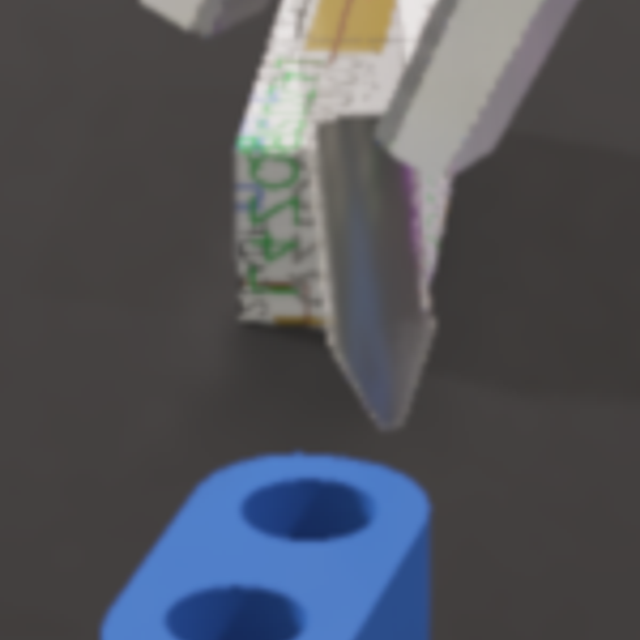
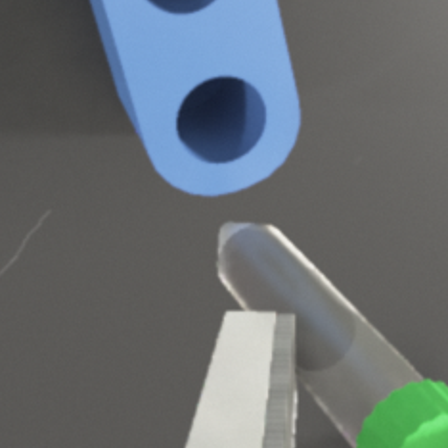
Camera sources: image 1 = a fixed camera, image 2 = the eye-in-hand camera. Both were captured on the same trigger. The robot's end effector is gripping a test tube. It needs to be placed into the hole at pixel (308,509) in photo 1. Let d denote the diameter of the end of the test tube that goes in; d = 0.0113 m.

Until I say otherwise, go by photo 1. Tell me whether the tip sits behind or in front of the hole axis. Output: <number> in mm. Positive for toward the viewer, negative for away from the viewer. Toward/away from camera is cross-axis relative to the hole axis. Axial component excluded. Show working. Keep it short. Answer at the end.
Photo 1: tip at [390, 424], hole at [308, 509]
Photo 2: tip at [228, 230], hole at [222, 120]
Let g be the gap along the axis, d the offset away from photo 1's camera, and s the offset to the right in photo 1
s ≈ 8.6 mm
In photo 1 it looks 9.2 mm out along the axis: 0.89 g + 0.46 d = 9.2
In photo 2 it looks 14.6 mm out along the axis: 0.41 g + 0.91 d - 0.07 s = 14.6
Solving: g = 2.2 mm, d = 15.7 mm
=> -15.7
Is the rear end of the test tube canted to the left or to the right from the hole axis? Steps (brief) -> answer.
Tip at [390, 424]
30 mm back along its center line: [362, 163]
If it were straight, that would be at [390, 168]
The difference has a component of 27.9 px to the left
At about 9.44 px/mm, that's 27.9 / 9.44 = 3.0 mm
Its rear end leans asin(3.0 / 30) = 6° that way, so its tip points to the right
=> left
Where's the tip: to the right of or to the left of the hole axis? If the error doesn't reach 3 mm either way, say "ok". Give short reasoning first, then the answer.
Tip at [390, 424], hole at [308, 509]
Gap along the axis ≈ 2.3 mm
Pushed straight in, it lands at [390, 443]
Its miss has a component of 81.1 px to the right
Scale that way ≈ 9.38 px/mm
Offset = 81.1 / 9.38 = 8.6 mm
=> right
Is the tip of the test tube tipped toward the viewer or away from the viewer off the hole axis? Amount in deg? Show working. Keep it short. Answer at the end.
If it were straight, the test tube would be seen about 64° from end-on
It's seen about 68° from end-on
Its rear end leans 68 - 64 = 4° away from the viewer, so its tip points toward the viewer
=> 4° toward
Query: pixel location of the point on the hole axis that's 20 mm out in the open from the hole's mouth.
[308, 337]
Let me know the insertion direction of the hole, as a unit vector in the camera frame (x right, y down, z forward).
[0.02, 0.93, 0.35]
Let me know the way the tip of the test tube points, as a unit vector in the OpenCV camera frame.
[0.11, 0.95, 0.29]
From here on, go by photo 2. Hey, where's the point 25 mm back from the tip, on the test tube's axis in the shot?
[294, 305]
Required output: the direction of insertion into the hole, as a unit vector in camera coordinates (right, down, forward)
[-0.36, -0.31, 0.88]
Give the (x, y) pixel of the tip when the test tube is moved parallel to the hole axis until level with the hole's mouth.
[224, 224]
